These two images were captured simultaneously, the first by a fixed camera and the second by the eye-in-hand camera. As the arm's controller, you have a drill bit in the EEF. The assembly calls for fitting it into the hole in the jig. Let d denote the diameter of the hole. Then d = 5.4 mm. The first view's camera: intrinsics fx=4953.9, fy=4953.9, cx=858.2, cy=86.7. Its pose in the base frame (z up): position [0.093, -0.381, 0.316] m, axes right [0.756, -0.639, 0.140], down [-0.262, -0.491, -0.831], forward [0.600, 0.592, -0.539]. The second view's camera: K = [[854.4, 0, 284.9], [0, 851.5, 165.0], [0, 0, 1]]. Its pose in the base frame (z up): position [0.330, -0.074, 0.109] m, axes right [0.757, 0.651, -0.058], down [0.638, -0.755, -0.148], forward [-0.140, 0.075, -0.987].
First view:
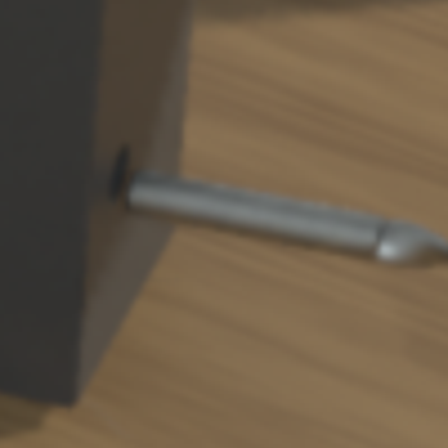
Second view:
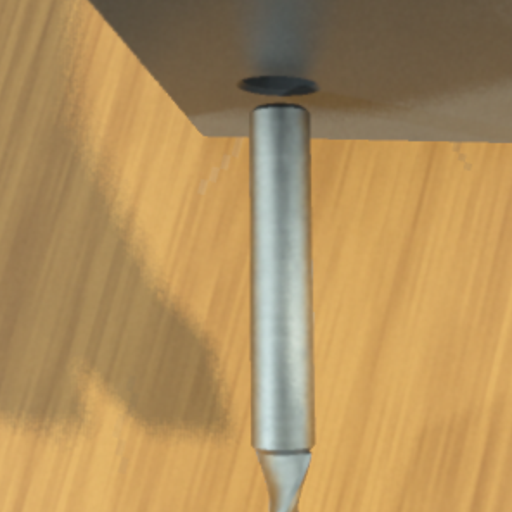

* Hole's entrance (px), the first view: (119, 173)
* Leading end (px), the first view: (131, 190)
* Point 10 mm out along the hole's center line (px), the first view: (221, 197)
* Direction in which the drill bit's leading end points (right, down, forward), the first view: [-0.98, -0.19, 0.05]
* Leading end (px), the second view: (279, 108)
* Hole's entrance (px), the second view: (278, 86)
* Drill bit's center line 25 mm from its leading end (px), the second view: (283, 460)
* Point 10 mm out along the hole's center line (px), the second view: (274, 224)
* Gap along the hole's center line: 1.3 mm
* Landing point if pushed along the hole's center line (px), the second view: (280, 91)
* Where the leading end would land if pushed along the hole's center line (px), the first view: (118, 187)

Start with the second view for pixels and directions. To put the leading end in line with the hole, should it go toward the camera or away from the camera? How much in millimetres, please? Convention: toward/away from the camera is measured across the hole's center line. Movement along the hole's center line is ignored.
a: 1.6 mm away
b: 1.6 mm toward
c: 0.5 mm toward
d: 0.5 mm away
b

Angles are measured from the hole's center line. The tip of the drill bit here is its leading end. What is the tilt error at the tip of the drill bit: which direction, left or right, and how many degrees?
Left, 3°

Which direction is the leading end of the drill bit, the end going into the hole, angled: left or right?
left

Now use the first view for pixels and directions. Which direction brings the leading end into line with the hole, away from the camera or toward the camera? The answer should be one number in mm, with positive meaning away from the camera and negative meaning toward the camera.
-0.9

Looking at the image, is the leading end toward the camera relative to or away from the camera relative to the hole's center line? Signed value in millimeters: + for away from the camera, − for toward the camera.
0.9
